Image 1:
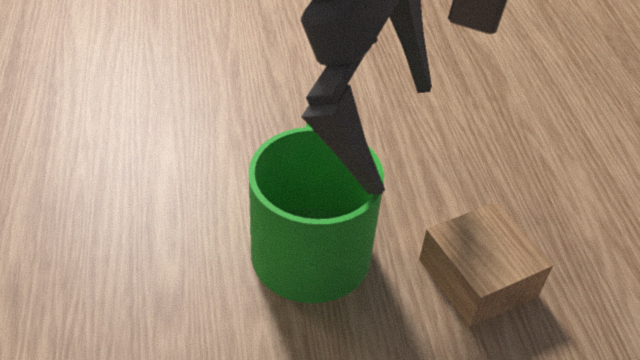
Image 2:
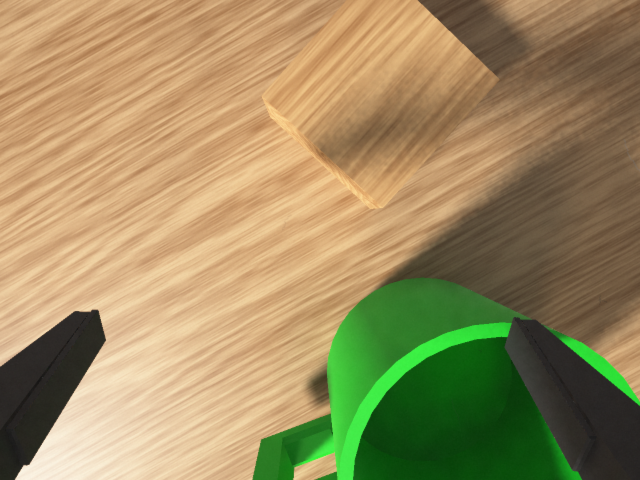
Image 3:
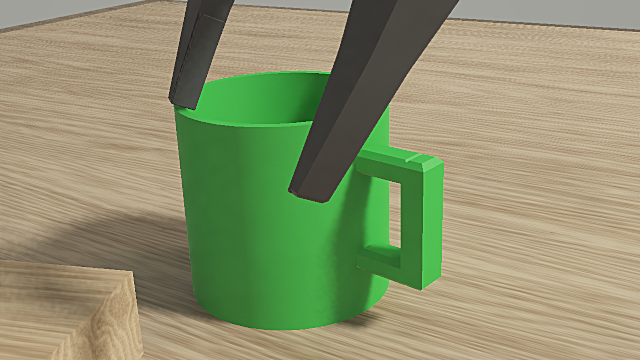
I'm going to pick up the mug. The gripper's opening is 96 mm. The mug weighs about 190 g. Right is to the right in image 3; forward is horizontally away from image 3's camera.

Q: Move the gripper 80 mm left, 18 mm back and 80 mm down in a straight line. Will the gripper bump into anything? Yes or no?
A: Yes
